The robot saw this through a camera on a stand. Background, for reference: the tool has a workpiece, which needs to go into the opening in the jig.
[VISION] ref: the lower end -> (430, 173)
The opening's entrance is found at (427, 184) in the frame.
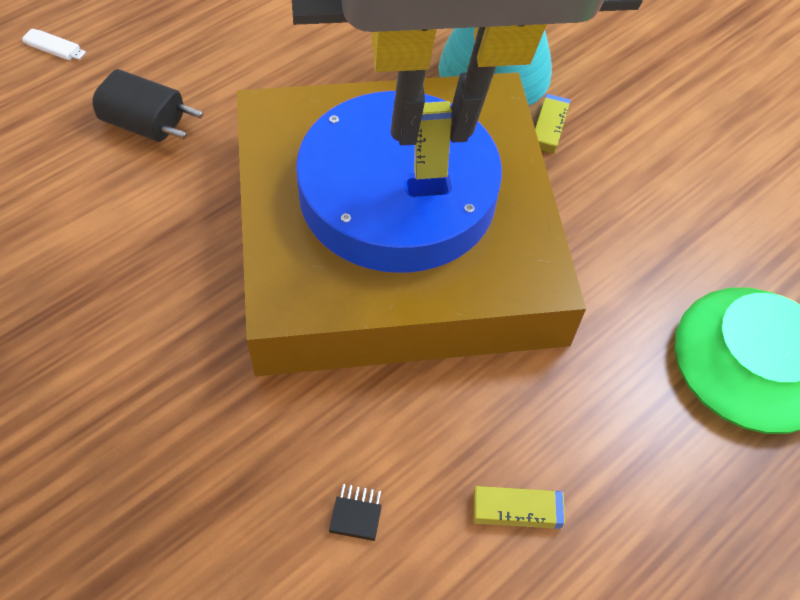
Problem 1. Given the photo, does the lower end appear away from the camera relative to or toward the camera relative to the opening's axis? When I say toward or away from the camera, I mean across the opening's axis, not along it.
Toward
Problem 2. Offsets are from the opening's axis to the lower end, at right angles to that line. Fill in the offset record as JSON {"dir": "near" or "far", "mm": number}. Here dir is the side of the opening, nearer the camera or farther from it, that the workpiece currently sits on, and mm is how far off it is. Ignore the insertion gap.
{"dir": "near", "mm": 1.5}
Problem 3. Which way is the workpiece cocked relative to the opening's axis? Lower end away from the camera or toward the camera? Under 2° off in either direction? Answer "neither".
Toward
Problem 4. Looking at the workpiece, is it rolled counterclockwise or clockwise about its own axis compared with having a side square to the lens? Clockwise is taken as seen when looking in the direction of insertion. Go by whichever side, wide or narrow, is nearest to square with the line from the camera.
Counterclockwise
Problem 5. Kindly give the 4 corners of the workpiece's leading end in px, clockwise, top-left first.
(415, 169), (444, 167), (446, 177), (416, 179)
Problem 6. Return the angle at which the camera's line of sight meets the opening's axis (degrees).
40°
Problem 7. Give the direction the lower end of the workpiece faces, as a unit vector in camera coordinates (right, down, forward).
[-0.01, 0.61, 0.79]
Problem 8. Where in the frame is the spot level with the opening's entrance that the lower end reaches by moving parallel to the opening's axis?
(429, 186)
